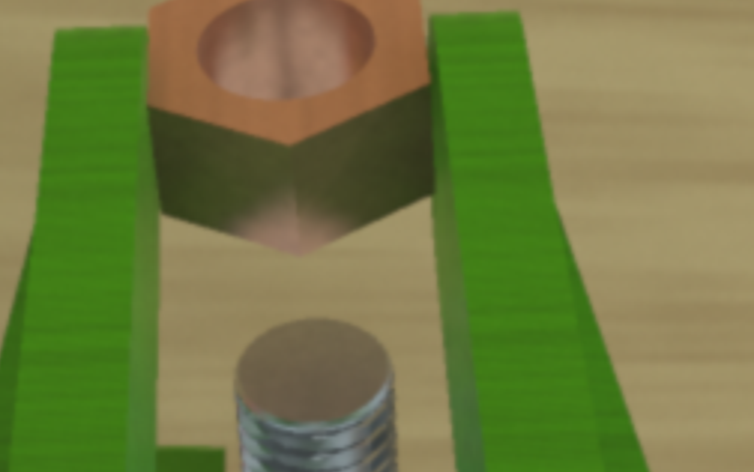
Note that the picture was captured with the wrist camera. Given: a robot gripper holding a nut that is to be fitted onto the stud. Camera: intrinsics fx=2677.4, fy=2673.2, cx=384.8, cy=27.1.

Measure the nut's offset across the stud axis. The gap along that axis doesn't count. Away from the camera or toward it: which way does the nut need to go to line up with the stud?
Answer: toward

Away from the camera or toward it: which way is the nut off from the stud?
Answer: away

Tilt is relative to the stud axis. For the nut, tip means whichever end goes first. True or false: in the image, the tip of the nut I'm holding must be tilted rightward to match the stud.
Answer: False
